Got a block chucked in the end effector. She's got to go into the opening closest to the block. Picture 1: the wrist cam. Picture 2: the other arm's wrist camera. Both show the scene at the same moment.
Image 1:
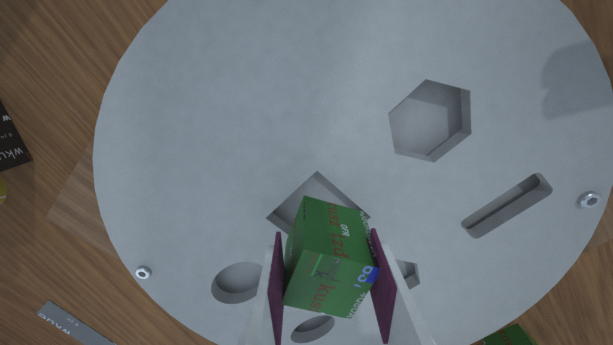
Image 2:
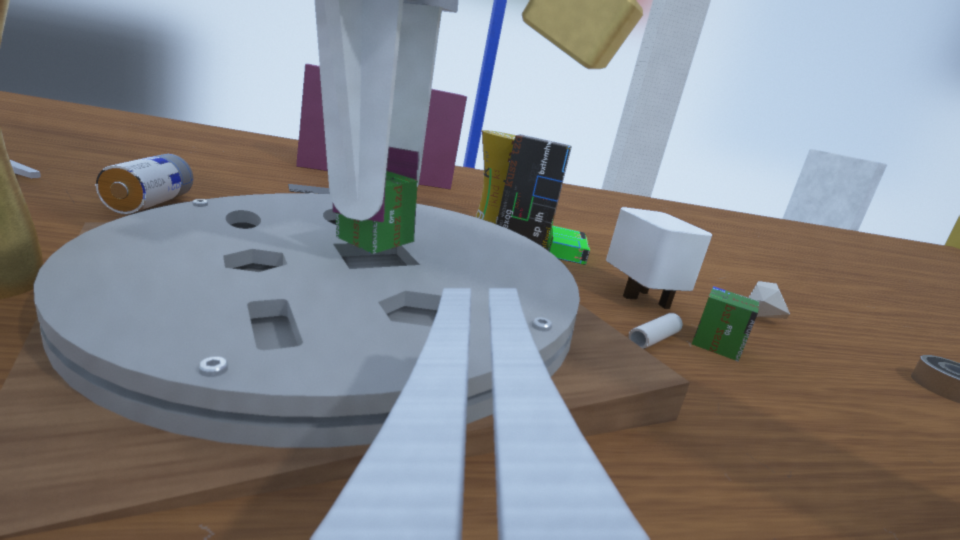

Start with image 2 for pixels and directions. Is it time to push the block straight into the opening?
No. Roll the block 24.9° clockwise, as seen from its rear end. Then push it straight in.
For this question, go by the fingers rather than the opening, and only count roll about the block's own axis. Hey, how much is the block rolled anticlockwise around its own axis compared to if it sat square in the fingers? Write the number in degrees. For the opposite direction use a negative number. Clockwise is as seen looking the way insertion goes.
-20.5
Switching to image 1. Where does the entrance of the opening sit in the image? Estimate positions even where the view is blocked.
(317, 217)
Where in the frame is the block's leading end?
(323, 227)
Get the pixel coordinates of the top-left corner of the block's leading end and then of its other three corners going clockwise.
(303, 195), (363, 211), (340, 256), (285, 242)
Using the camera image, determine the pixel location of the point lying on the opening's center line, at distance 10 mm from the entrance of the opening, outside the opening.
(318, 234)
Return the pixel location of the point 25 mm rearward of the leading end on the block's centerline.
(328, 283)
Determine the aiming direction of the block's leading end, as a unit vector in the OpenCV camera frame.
[0.00, -0.46, 0.89]
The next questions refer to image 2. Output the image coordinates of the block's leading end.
(375, 239)
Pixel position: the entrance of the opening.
(375, 254)
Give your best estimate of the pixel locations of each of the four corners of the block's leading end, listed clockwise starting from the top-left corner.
(336, 237), (377, 227), (414, 241), (372, 253)
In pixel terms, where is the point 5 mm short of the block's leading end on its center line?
(375, 228)
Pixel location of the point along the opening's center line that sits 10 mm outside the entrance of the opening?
(376, 231)
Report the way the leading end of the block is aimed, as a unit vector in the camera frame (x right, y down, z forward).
[-0.10, 0.92, 0.39]
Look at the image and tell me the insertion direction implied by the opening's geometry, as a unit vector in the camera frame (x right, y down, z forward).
[-0.12, 0.93, 0.36]
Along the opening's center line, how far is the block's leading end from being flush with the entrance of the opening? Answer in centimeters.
0.7 cm
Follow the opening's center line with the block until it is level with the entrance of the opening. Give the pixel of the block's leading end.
(374, 255)
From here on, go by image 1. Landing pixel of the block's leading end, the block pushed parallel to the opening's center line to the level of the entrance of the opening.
(322, 216)
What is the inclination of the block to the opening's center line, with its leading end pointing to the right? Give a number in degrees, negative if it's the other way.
-2.0
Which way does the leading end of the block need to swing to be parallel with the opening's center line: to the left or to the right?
right
